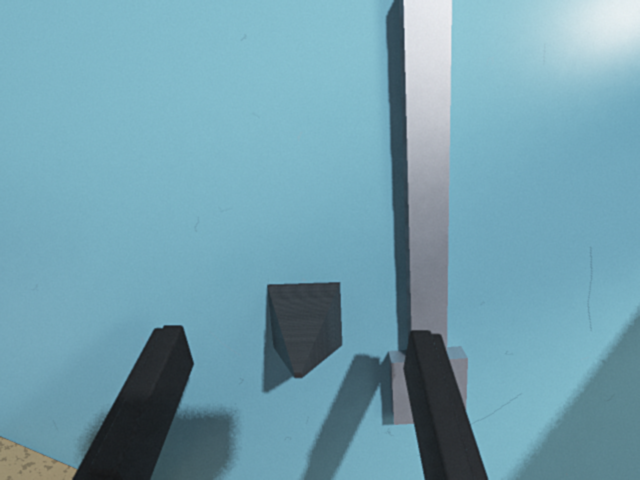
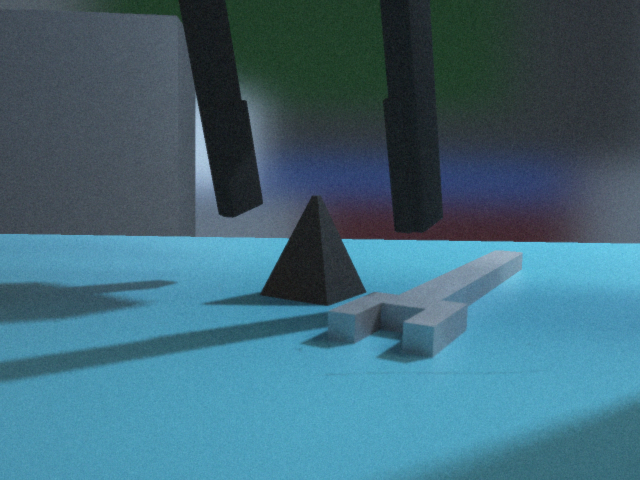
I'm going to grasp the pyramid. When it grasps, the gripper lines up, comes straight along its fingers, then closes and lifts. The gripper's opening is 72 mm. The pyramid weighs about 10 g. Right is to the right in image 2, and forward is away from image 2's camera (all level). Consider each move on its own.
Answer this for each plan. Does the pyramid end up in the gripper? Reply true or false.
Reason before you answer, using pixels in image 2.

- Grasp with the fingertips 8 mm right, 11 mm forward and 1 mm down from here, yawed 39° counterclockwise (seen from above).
Open fingertips: (251, 214) and (431, 217)
Their height above the table: 28 mm
Way in: clear.
The fingers overlap it by 1 mm from their tips.
They only catch its edge, so the first finger pushes it aside.
Answer: false

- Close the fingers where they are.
Open fingertips: (249, 210) and (406, 223)
Their height above the table: 29 mm
Way in: clear.
The fingers overlap it by 9 mm from their tips.
Width at the pads: 8 mm
Once gripped, the pads press on it about 20° from head-on.
Weight: about 10 g
Center of mass: (314, 267)
The pads can hold that.
Answer: true

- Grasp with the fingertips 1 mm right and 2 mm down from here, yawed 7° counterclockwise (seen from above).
Open fingertips: (246, 217) and (415, 229)
Their height above the table: 27 mm
Way in: clear.
The fingers overlap it by 12 mm from their tips.
Width at the pads: 10 mm
Once gripped, the pads press on it about 20° from head-on.
Weight: about 10 g
Center of mass: (314, 267)
The pads can hold that.
Answer: true

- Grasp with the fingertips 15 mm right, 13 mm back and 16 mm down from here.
Open fingertips: (282, 254) and (454, 276)
Their height above the table: 13 mm
Way in: clear.
The fingers overlap it by 24 mm from their tips.
Width at the pads: 21 mm
Once gripped, the pads press on it about 20° from head-on.
Weight: about 10 g
Center of mass: (314, 267)
The pads can hold that.
Answer: true

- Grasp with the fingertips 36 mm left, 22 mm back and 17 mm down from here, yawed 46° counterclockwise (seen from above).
Open fingertips: (107, 270) and (318, 268)
Their height above the table: 12 mm
Way in: a finger hits the pyramid at (319, 218).
Answer: false

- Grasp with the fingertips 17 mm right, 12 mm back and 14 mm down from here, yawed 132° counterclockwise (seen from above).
Open fingertips: (350, 244) and (392, 275)
Their height above the table: 15 mm
Way in: clear.
The fingers overlap it by 1 mm from their tips.
They only catch its edge, so the first finger pushes it aside.
Answer: false
